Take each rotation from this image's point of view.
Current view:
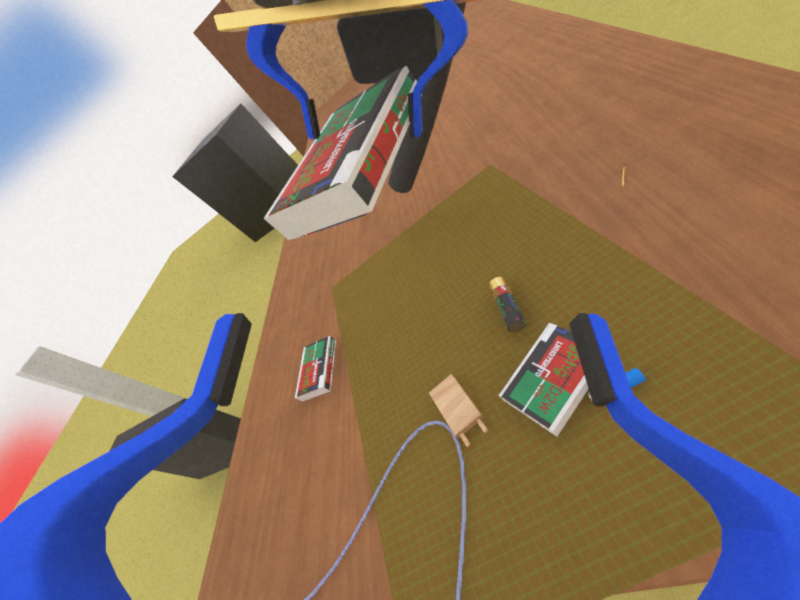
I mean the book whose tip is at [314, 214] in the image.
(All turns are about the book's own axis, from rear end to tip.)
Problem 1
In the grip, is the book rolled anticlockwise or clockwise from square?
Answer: anticlockwise
